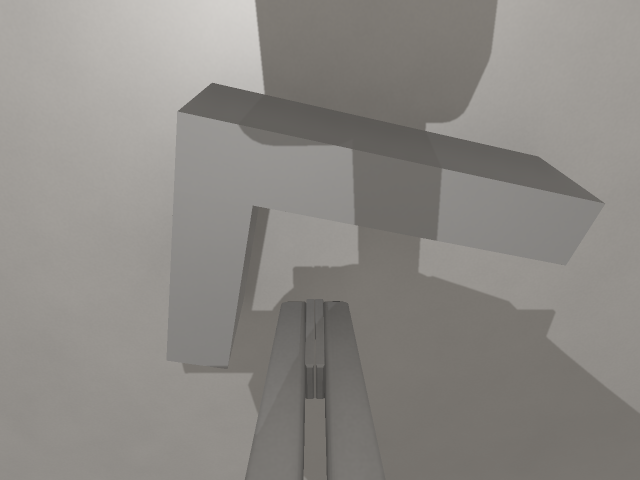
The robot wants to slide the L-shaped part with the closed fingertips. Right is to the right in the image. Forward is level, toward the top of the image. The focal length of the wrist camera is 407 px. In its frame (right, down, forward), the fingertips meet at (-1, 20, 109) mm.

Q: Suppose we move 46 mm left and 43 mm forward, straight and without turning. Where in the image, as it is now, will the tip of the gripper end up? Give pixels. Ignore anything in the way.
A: (99, 161)

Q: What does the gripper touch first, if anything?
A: The L-shaped part
